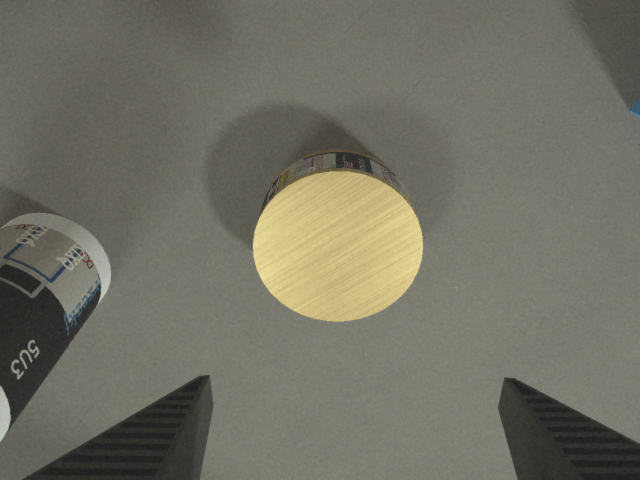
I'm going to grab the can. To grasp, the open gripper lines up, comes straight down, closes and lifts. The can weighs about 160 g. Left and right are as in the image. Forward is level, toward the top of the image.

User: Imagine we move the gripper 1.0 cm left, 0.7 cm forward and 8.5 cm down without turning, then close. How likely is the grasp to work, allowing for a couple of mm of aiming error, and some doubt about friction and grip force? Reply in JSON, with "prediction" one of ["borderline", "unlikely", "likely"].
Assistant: {"prediction": "unlikely"}

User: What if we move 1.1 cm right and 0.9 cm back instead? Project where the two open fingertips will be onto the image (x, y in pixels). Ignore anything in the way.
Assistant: (246, 411) and (529, 413)

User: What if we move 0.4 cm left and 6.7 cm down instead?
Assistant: (233, 282) and (445, 283)

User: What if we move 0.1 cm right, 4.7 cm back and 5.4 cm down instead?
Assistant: (246, 383) and (450, 384)

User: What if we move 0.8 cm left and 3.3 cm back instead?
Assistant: (199, 460) and (464, 463)
